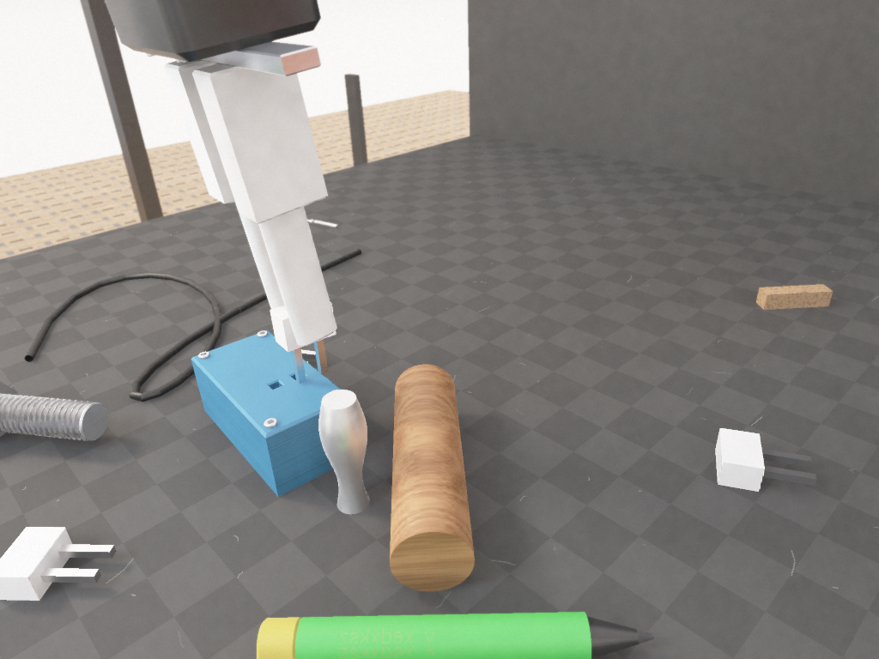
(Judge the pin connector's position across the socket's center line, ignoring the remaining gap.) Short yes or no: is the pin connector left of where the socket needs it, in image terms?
No

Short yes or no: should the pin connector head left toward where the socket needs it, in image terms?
Yes
